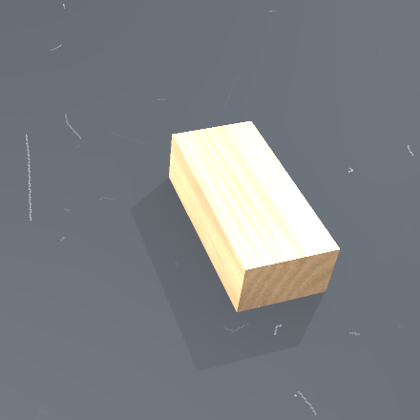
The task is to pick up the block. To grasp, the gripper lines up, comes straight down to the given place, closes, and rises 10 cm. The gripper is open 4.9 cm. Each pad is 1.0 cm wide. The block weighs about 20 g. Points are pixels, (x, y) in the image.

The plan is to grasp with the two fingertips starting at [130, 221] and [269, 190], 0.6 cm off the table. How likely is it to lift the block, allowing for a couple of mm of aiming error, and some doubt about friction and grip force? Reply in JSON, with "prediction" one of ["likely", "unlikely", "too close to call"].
{"prediction": "too close to call"}
